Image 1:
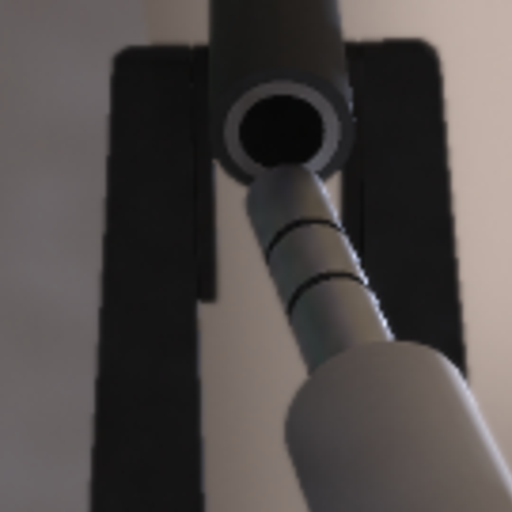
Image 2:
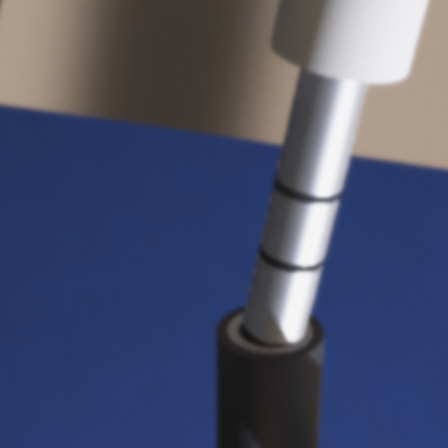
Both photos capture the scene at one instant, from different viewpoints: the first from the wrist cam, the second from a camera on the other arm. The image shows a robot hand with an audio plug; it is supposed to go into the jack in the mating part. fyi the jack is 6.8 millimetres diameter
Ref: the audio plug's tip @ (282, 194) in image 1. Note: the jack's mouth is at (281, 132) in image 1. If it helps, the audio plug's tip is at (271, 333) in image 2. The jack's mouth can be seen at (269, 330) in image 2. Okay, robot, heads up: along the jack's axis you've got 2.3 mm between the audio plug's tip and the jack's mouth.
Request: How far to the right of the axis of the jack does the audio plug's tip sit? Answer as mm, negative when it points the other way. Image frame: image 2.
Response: 0.2
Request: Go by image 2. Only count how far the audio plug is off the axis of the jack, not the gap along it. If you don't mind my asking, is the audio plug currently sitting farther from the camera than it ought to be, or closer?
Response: closer
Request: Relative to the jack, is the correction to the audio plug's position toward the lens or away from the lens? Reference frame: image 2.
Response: Away from the lens
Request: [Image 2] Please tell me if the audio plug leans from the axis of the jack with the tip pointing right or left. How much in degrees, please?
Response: 10° left
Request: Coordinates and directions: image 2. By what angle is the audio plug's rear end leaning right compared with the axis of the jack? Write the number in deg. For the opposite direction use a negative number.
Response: 10
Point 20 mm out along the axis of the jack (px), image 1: (290, 269)
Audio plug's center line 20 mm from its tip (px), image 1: (341, 336)
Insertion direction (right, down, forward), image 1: [-0.02, -0.48, 0.88]
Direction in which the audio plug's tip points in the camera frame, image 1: [-0.19, -0.47, 0.86]
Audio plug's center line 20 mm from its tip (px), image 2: (314, 156)
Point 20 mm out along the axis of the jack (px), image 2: (274, 158)
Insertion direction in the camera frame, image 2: [0.03, 0.89, 0.45]
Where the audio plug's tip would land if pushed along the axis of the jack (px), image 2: (271, 352)
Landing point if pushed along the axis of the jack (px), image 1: (281, 179)
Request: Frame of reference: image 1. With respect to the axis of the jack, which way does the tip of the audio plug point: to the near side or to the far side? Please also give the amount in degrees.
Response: 1° to the near side
